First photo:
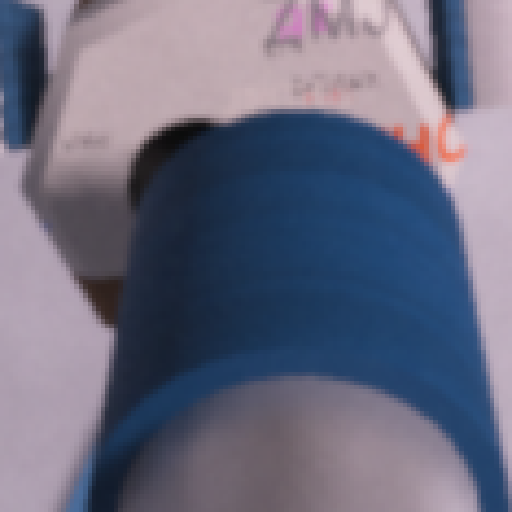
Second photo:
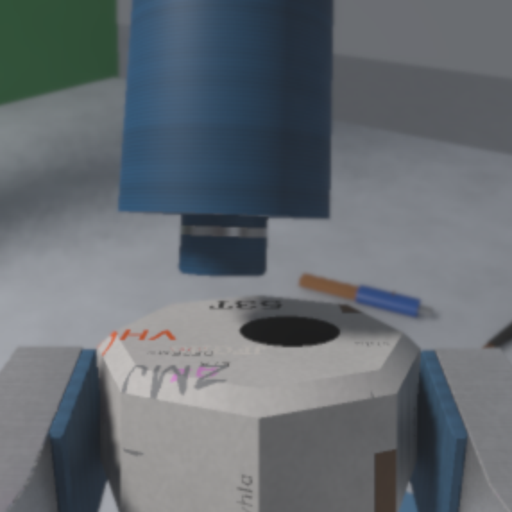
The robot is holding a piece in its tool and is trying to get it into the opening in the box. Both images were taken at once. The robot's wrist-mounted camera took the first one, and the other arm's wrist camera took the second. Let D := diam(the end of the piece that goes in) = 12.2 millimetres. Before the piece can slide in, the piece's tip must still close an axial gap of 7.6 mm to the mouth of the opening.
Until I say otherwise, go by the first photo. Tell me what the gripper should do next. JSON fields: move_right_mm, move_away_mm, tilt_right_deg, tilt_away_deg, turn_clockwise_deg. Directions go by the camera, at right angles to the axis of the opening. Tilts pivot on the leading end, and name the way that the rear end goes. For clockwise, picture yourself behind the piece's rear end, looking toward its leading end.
{"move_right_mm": -9.3, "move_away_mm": 0.5, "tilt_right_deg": 1, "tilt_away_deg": -9, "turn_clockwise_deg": 0}
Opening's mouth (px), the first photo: (199, 186)
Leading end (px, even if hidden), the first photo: (296, 211)
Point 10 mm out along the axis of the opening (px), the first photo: (195, 224)
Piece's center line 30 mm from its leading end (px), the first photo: (298, 412)
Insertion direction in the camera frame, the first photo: [-0.02, -0.29, 0.96]
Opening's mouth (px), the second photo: (289, 330)
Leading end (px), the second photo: (222, 273)
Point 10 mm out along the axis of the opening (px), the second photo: (289, 257)
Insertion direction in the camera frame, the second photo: [0.00, 1.00, -0.01]
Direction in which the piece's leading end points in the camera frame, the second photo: [-0.03, 0.99, -0.16]
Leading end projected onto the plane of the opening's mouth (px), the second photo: (222, 329)
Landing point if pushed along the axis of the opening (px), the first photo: (295, 182)
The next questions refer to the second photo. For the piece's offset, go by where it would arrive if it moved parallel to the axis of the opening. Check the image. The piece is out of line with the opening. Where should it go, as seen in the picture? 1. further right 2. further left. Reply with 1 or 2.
1
